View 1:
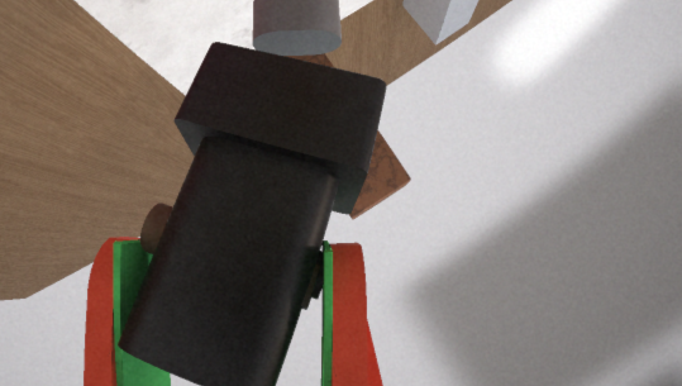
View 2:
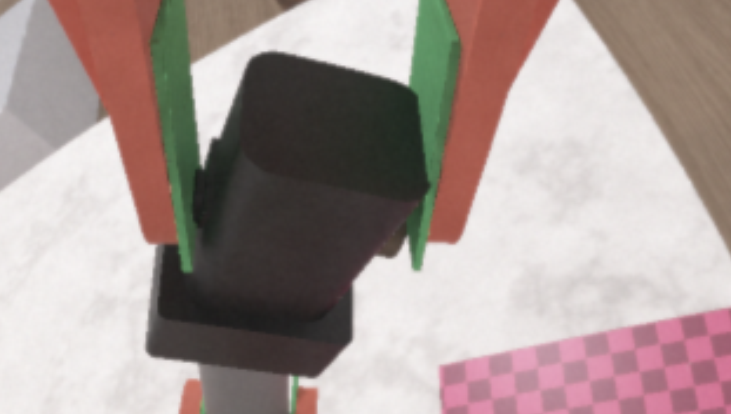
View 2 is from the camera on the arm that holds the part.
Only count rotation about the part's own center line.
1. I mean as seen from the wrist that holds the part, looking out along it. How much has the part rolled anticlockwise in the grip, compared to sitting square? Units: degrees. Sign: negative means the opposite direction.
-2

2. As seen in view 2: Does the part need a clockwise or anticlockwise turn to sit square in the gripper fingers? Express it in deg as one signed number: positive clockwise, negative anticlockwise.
-2
